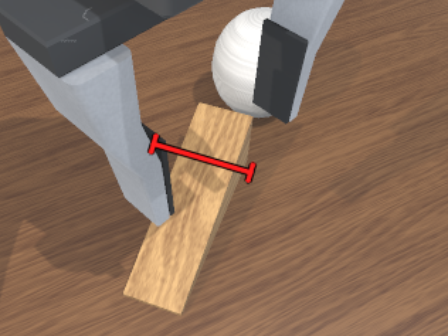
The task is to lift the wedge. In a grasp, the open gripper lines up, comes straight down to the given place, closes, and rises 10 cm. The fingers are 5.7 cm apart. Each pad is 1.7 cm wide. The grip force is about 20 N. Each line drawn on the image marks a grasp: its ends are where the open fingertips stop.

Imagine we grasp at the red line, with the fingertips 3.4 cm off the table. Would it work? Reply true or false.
false
